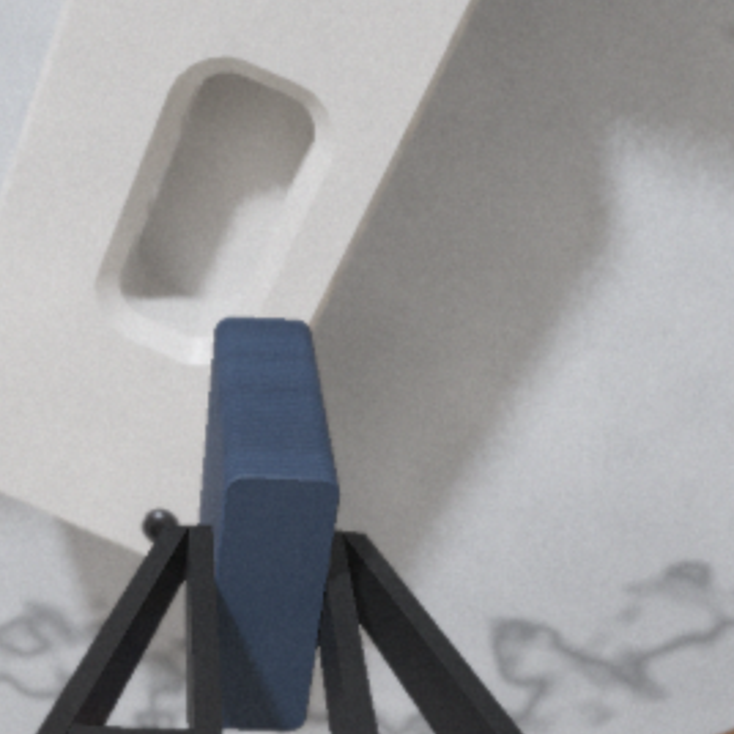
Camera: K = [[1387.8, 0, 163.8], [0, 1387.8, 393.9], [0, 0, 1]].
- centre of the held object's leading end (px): [251, 439]
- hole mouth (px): [209, 219]
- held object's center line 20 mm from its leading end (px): [267, 609]
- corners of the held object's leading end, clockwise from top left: [215, 314], [313, 318], [283, 552], [195, 548]
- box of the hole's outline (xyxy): [115, 78, 310, 346]
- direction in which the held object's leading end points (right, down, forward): [0.00, -0.54, 0.84]
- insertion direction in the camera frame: [0.20, -0.48, 0.86]

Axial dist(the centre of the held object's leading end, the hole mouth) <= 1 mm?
no
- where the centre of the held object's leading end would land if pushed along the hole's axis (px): [295, 284]

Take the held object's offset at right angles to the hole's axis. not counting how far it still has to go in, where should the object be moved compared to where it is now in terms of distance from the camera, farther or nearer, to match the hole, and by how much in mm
nearer, 3.3 mm

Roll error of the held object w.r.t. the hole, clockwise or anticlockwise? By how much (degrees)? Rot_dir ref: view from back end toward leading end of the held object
anticlockwise, 17 degrees

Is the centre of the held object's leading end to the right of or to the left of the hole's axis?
right
